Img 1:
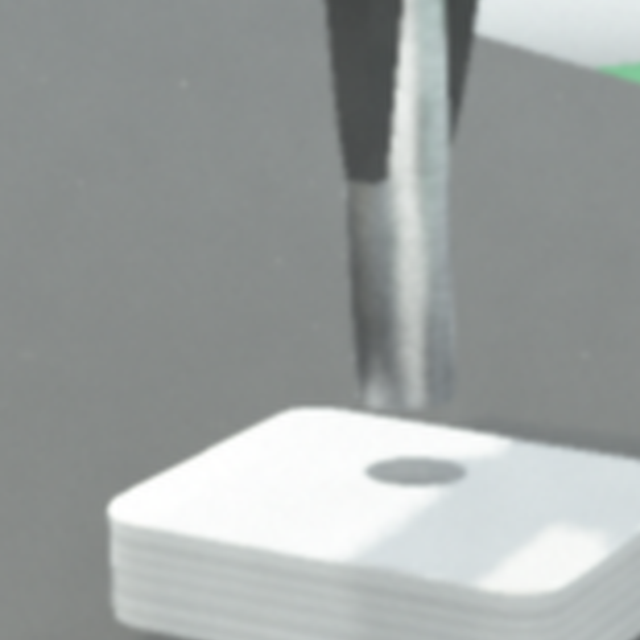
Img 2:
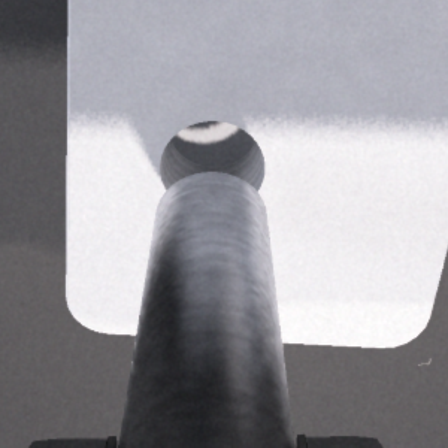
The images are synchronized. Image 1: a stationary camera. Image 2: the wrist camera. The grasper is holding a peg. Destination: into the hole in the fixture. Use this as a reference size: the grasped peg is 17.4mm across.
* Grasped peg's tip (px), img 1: [406, 395]
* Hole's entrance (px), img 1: [414, 471]
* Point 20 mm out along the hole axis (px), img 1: [415, 357]
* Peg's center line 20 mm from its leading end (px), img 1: [401, 277]
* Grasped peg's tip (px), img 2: [211, 219]
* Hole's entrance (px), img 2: [212, 169]
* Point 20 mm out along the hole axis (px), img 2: [211, 236]
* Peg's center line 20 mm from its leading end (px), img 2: [209, 316]
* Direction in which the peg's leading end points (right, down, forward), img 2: [-0.04, -0.39, 0.92]
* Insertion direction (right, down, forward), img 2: [-0.04, -0.34, 0.94]
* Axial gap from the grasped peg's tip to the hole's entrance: 13 mm
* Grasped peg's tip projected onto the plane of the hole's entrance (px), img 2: [212, 177]
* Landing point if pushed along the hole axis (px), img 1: [405, 470]
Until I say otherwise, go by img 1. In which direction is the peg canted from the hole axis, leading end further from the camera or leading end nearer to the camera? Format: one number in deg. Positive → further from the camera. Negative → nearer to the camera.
-1
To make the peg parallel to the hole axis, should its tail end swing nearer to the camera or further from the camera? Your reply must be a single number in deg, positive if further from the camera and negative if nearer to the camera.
-1
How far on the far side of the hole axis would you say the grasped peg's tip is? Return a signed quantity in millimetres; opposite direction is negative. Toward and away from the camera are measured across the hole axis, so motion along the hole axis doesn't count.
1
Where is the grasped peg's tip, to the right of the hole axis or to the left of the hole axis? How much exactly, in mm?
Left, 2 mm
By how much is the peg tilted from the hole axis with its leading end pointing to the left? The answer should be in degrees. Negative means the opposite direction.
-3
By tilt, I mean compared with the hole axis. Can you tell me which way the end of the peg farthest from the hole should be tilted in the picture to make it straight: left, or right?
Right
